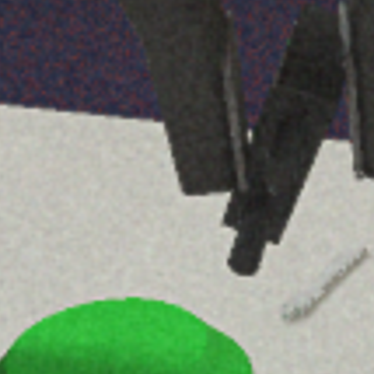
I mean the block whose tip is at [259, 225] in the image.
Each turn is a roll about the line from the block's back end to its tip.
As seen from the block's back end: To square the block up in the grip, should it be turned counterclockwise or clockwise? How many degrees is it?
24° clockwise
